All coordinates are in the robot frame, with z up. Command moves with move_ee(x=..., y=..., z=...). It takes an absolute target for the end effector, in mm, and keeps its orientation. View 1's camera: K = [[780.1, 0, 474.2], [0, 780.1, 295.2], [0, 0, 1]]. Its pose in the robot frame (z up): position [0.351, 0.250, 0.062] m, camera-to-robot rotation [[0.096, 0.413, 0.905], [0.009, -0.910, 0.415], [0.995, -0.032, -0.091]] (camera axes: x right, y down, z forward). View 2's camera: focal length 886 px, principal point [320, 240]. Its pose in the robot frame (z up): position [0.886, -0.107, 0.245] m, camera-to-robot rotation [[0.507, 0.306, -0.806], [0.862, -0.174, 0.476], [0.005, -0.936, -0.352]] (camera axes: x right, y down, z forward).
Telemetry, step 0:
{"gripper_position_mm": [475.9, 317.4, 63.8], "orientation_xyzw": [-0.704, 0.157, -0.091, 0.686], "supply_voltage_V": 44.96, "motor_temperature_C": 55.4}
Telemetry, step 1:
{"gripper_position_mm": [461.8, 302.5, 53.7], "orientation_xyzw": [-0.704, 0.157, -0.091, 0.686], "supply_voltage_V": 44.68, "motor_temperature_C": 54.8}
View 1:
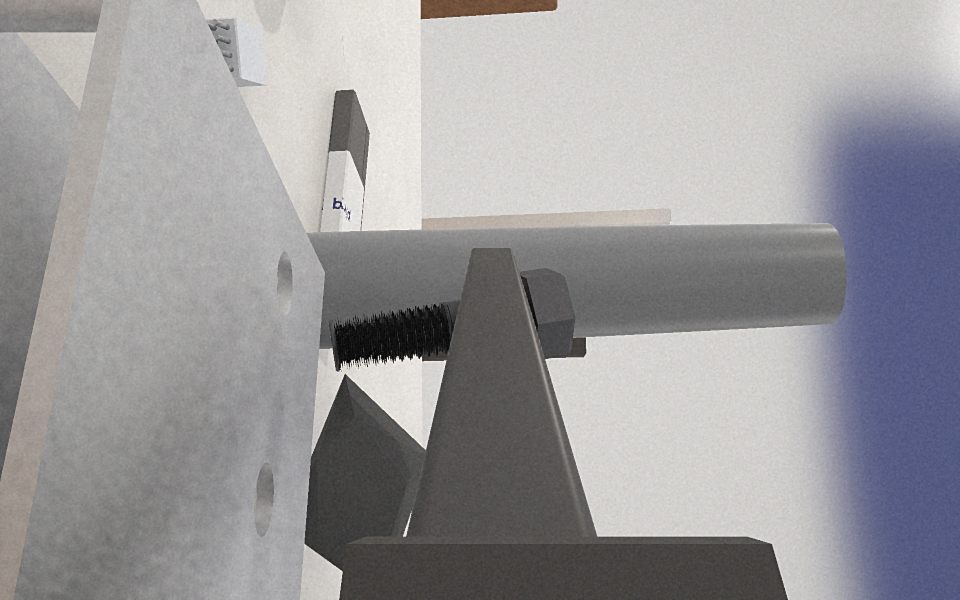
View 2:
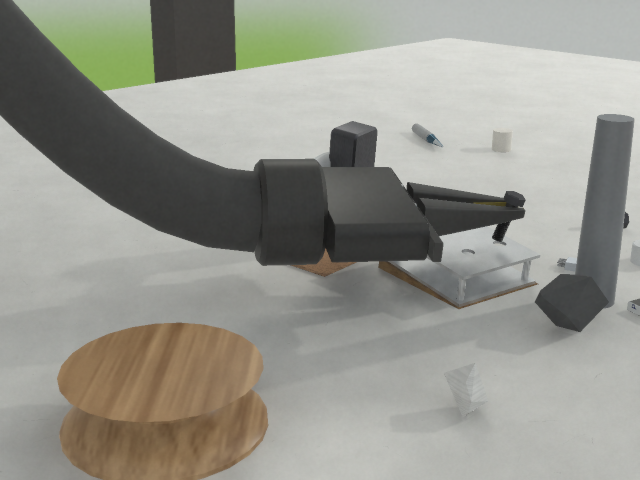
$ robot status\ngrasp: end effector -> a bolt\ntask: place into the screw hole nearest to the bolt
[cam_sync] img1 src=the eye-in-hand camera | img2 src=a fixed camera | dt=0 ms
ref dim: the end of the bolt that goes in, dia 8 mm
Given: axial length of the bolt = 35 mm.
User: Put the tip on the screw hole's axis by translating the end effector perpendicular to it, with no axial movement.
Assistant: move_ee(x=457.3, y=310.2, z=54.1)

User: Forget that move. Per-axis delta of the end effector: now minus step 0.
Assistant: [-14.1, -14.9, -10.1]

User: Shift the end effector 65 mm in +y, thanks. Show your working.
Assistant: Now at [461.8, 302.5, 53.7]
Move by [0.0, 65.0, 0.0]
x: 461.8 + 0.0 = 461.8
y: 302.5 + 65.0 = 367.5
z: 53.7 + 0.0 = 53.7
Answer: move_ee(x=461.8, y=367.5, z=53.7)

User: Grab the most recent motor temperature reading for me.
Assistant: 54.8 C
